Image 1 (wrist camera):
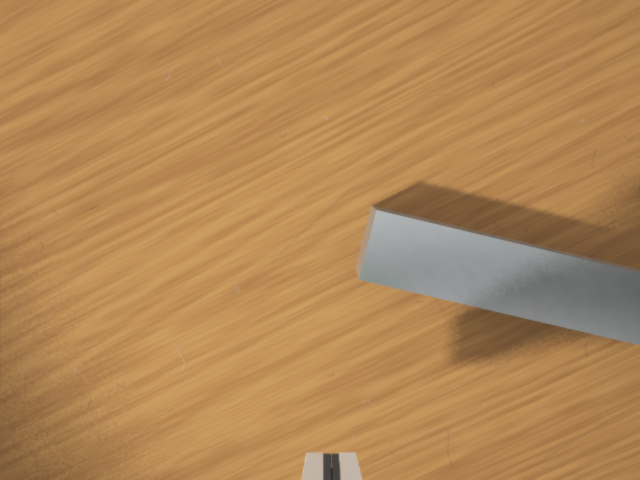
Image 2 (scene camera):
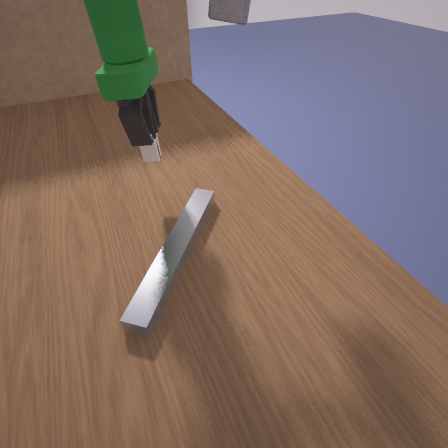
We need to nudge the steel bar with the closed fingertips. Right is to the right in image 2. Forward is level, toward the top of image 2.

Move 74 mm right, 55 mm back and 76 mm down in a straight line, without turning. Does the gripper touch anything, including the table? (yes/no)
yes
